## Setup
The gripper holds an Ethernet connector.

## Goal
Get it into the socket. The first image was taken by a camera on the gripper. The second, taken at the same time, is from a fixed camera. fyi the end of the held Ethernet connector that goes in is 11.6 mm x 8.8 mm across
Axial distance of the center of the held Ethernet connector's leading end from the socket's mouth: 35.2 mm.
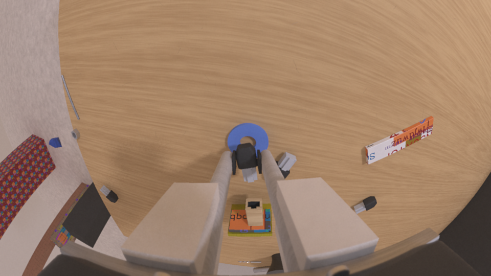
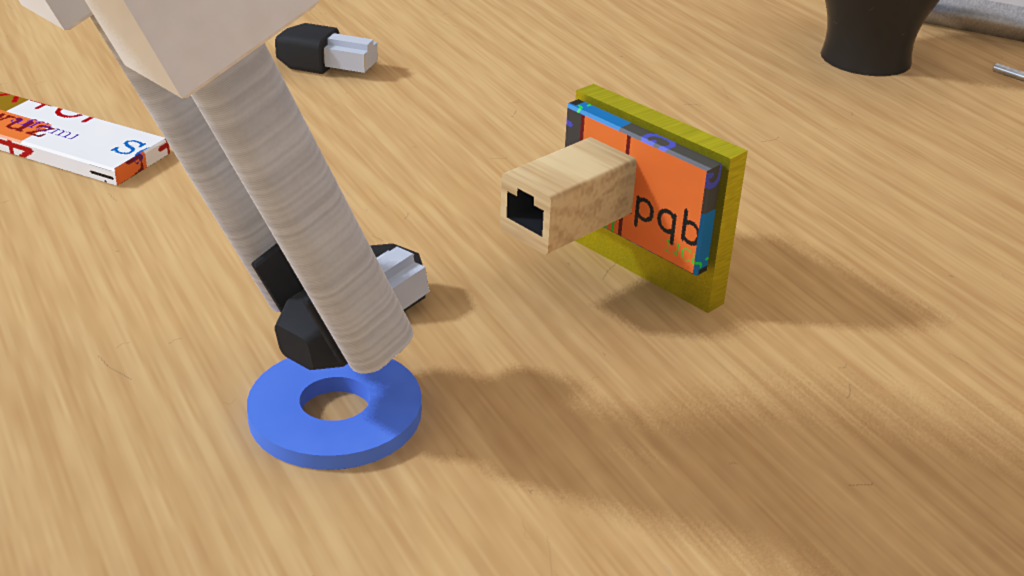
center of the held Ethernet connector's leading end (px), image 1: [250, 178]
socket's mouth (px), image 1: [253, 204]
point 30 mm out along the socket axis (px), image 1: [251, 183]
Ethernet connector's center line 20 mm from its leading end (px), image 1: [246, 159]
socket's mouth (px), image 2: [524, 213]
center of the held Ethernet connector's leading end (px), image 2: [409, 270]
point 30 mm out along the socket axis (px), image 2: [427, 257]
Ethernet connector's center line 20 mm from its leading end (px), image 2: [341, 315]
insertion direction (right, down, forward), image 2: [0.72, -0.36, 0.59]
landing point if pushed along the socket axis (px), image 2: [524, 218]
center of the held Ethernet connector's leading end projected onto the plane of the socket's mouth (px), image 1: [253, 203]
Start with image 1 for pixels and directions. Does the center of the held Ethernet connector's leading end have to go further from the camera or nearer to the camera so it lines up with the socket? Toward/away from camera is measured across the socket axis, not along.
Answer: nearer
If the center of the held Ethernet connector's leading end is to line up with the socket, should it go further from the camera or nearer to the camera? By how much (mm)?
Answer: 1.1 mm nearer
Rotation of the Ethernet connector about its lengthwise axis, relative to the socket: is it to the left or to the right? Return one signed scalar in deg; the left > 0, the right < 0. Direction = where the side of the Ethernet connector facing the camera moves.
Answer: -4
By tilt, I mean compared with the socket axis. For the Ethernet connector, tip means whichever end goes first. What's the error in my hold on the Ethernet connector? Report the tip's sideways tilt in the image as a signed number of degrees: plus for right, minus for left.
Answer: 4°
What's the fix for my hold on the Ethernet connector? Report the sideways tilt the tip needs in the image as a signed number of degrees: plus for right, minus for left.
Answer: -4°
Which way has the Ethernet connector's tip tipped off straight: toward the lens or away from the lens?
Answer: Toward the lens, by 7°.
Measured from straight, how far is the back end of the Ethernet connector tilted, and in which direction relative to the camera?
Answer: 7°, away from the camera
